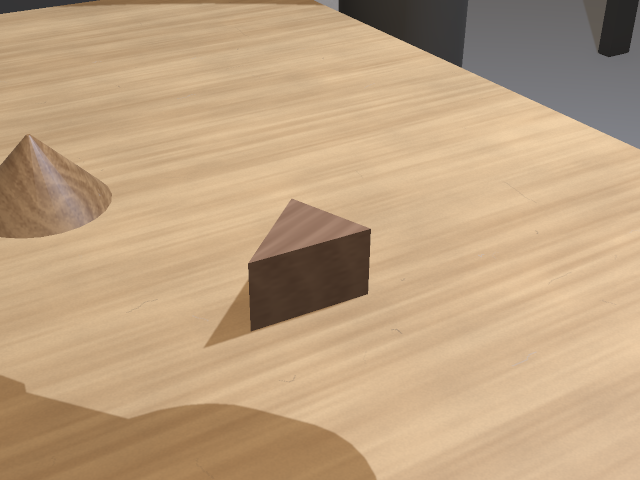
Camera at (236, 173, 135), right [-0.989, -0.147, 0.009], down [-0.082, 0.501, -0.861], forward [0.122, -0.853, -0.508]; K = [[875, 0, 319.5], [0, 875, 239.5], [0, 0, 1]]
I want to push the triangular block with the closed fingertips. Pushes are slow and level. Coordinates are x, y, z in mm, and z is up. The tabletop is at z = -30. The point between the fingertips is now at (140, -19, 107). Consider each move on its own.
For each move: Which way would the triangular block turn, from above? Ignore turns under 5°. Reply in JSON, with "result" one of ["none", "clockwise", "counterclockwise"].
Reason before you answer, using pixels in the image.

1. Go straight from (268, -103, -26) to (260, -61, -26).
Center of mass: (304, 262)
Path: (341, 233) to (350, 299)
Looking along the push, its line passes 14 mm left of the center of mass.
Pushing on the left turns it clockwise.
Answer: {"result": "clockwise"}

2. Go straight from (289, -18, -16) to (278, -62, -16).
Center of mass: (304, 262)
Path: (230, 345) to (295, 267)
The line of the push goes through the center of mass.
The fingertip meets that side 52° from head-on, so it slides along it, and the force ends up left of the center of mass.
That turns it clockwise.
Answer: {"result": "clockwise"}
